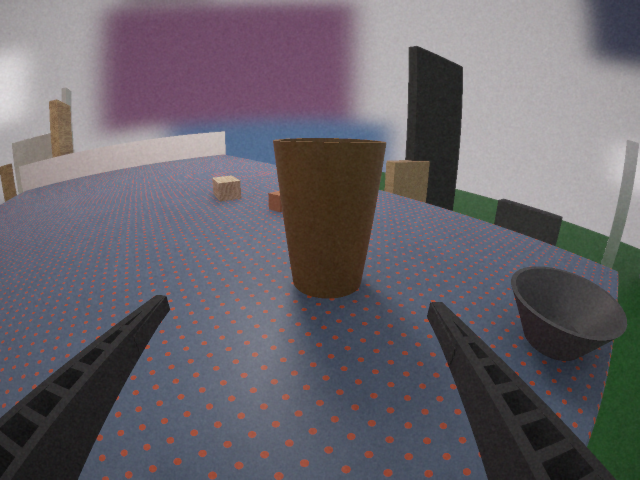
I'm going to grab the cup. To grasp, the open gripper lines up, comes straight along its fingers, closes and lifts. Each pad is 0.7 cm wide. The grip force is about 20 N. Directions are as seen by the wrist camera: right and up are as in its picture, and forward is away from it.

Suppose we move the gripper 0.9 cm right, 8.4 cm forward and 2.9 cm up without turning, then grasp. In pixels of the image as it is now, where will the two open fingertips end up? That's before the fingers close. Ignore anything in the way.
(241, 233) and (396, 235)

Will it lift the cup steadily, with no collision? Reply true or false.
false

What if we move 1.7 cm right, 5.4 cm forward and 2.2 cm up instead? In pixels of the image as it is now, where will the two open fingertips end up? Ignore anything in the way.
(242, 244) and (423, 246)

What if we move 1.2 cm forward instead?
(181, 297) and (418, 303)
